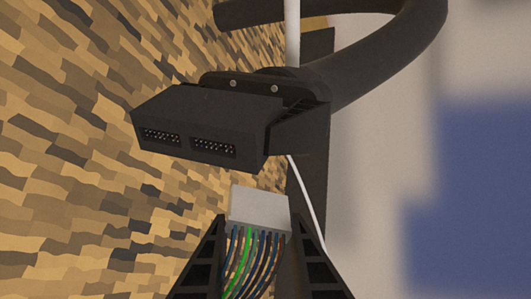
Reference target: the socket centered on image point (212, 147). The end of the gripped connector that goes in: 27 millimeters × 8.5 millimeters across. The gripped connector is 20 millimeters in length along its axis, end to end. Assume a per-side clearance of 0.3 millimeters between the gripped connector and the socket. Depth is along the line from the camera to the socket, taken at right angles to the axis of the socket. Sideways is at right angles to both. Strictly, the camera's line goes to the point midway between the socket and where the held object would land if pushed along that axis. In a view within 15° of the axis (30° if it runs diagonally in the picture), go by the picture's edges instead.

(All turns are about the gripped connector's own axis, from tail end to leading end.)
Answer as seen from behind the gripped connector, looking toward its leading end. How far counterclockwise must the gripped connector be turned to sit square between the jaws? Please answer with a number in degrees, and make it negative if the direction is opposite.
19

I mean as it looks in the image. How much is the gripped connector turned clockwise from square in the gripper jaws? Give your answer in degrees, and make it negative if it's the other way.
19

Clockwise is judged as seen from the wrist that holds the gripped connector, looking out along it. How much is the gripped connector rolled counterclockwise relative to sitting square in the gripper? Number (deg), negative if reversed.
-19
